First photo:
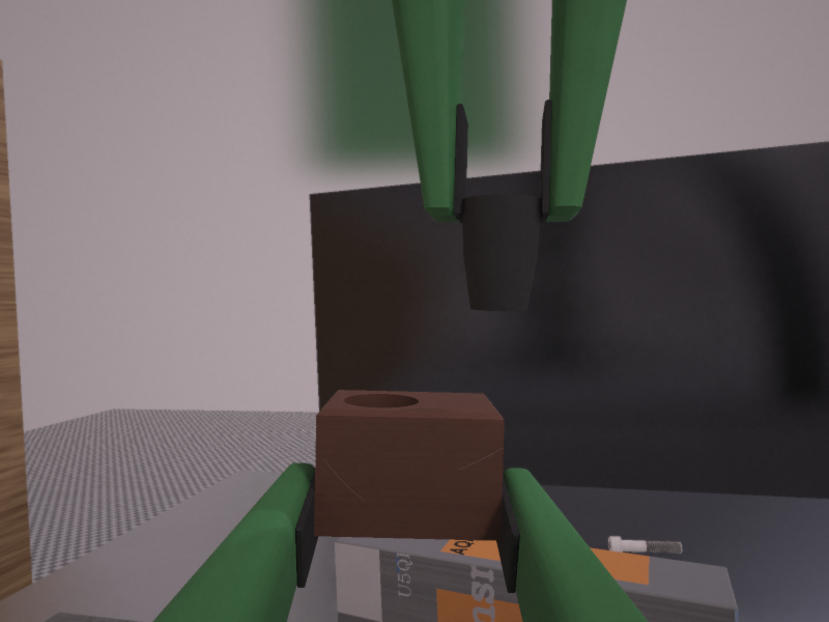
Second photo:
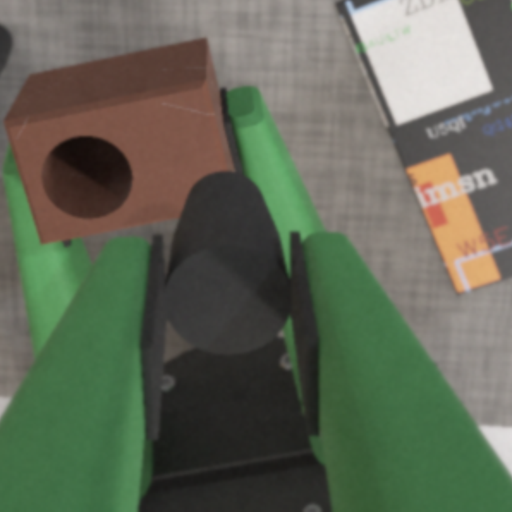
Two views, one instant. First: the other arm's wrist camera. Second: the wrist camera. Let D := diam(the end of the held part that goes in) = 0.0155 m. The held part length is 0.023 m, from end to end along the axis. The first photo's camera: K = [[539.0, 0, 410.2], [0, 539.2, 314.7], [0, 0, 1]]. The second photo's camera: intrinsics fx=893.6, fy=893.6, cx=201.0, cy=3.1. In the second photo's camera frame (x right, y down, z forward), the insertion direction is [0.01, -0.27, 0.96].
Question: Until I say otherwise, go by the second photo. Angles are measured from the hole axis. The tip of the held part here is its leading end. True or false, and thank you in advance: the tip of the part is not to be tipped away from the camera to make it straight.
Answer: False
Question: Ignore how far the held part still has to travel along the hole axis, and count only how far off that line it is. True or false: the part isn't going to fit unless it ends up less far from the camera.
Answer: False
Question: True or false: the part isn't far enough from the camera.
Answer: True
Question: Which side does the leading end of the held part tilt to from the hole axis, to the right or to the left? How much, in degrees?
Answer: 1° left
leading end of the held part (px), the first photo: (498, 309)
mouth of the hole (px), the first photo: (381, 400)
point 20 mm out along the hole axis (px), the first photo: (383, 306)
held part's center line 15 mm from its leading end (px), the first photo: (500, 238)
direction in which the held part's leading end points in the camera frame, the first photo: [-0.02, 1.00, 0.07]
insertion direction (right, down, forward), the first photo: [-0.02, 1.00, 0.02]
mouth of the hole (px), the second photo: (87, 177)
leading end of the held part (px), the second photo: (225, 205)
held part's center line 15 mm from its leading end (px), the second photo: (227, 264)
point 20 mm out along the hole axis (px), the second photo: (69, 237)
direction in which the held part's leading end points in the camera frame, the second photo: [0.01, -0.31, 0.95]
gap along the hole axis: 20 mm
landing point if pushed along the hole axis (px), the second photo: (223, 149)
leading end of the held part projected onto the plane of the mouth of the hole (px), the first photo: (495, 402)
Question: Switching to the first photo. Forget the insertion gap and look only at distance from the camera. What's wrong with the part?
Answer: Too far from the camera.
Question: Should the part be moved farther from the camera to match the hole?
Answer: No
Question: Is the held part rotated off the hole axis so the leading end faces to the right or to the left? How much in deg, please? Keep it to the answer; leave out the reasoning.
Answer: 0°
